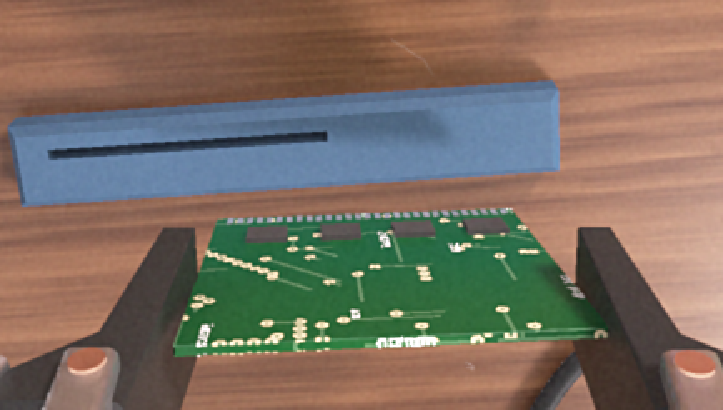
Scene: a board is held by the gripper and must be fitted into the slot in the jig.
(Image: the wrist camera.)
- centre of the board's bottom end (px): (365, 217)
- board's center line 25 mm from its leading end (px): (374, 256)
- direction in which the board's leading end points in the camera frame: [-0.04, -0.05, 1.00]
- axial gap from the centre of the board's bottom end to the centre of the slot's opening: 13.4 mm
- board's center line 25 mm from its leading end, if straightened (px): (367, 282)
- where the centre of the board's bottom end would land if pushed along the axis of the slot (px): (364, 188)
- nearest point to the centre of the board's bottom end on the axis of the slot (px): (175, 171)

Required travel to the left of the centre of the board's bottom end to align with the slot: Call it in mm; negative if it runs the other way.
40.1

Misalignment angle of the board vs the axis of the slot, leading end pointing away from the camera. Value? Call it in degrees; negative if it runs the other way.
12

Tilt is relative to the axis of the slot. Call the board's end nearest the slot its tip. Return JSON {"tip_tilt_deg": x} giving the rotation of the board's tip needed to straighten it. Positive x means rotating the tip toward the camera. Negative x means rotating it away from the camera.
{"tip_tilt_deg": 12}

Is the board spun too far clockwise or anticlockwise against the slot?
clockwise

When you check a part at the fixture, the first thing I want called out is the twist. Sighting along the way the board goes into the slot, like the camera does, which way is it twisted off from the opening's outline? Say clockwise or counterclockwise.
clockwise

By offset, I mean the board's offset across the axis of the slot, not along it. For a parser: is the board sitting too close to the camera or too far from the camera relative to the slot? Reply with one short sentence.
It is too far from the camera.

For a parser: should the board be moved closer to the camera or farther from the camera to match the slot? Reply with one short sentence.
It should be moved closer to the camera.

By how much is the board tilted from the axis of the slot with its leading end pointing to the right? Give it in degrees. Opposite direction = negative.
-1
